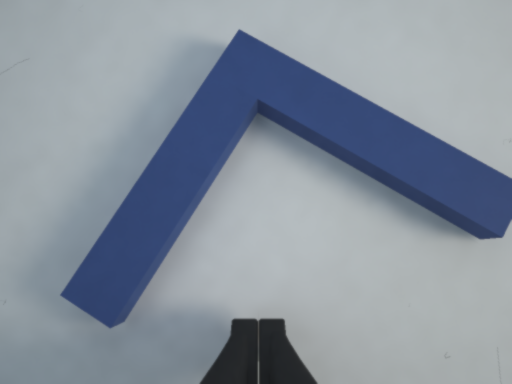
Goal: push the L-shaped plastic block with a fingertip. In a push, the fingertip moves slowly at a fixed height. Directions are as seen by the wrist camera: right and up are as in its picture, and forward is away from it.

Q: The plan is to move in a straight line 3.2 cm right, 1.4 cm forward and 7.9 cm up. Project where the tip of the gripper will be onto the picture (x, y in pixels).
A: (356, 77)

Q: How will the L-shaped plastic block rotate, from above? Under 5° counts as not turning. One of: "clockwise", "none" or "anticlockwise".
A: anticlockwise
